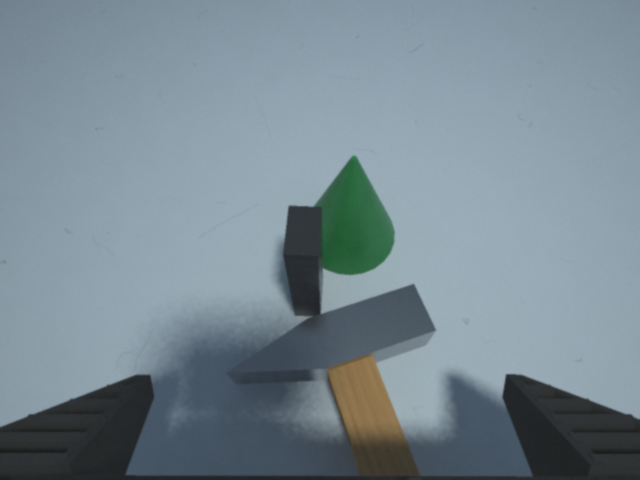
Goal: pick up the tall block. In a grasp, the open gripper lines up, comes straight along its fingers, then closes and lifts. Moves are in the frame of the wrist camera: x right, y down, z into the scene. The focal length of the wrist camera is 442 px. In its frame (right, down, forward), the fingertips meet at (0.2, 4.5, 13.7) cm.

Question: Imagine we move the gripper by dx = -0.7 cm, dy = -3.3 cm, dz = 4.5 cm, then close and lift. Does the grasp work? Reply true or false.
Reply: true
